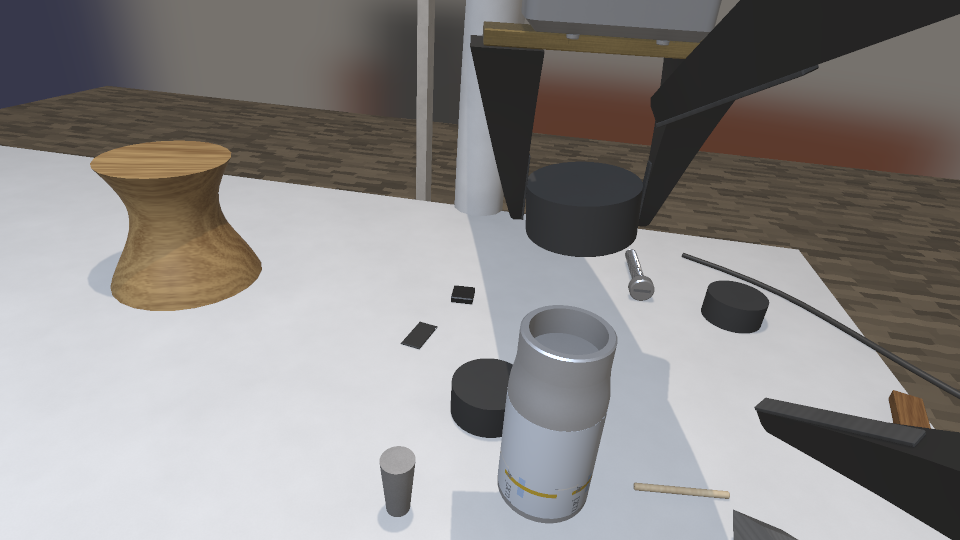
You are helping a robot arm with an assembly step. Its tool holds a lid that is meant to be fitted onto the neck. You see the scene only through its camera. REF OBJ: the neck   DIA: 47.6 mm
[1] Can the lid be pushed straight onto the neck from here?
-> No. Swing the lid's top 5.1° to the right and 4.2° away from the viewer, pivoting on its bottom. Move the lid 2.5 mm to the right and 13.7 mm toward the viewer. Then guide it straight on.
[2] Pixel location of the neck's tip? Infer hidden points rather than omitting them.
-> [568, 330]
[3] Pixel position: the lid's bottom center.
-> [580, 229]
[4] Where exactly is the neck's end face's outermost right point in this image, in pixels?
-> [615, 338]
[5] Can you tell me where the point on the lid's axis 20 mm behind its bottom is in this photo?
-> [583, 190]
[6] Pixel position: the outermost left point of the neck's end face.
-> [522, 321]
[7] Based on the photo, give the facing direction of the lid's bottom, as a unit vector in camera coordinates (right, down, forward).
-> [0.04, 0.85, 0.53]
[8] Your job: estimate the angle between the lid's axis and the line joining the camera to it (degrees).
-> 62.6°
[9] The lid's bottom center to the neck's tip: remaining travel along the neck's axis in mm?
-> 47.7 mm
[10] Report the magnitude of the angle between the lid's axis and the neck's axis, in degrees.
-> 6.6°
